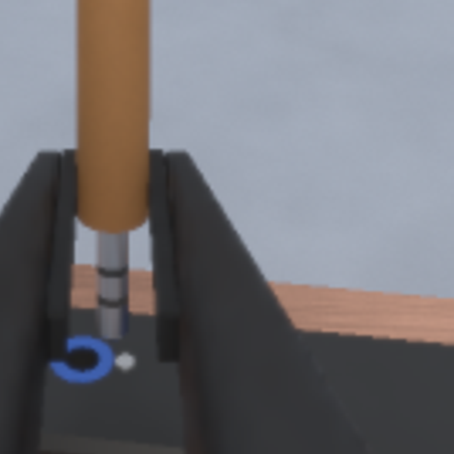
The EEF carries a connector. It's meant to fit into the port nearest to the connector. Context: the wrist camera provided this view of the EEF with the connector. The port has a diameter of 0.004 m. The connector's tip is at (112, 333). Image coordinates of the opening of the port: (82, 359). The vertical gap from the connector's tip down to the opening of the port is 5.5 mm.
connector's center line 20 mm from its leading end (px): (113, 162)
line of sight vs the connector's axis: 56°
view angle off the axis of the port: 48°
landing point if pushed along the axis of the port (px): (112, 373)
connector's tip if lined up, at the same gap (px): (81, 319)
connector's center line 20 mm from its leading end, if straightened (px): (113, 173)
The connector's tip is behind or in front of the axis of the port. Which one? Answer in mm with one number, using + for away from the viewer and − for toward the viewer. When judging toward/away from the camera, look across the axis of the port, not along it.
-2
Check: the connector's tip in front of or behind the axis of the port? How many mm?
2 mm in front
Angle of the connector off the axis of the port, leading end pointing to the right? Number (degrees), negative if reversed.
0
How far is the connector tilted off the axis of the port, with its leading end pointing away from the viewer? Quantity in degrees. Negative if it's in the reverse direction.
-7
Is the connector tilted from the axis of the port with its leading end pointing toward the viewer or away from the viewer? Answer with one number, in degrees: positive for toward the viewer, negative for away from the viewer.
7
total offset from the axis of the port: 4 mm
